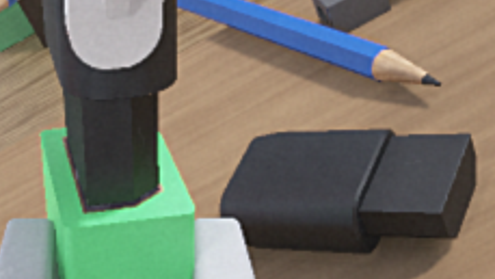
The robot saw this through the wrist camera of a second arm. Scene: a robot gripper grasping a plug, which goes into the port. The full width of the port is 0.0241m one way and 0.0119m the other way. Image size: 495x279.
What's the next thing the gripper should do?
It's lined up and straight, so push it straight in.
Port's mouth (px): (112, 168)
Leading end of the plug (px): (112, 164)
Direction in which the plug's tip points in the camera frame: [0.03, 0.83, 0.56]
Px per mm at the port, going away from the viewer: 3.1
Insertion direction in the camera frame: [0.03, 0.83, 0.56]
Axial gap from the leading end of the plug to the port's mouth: 0.001 m
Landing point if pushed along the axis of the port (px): (112, 168)
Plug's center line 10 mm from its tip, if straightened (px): (110, 106)
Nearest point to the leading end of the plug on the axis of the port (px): (112, 164)
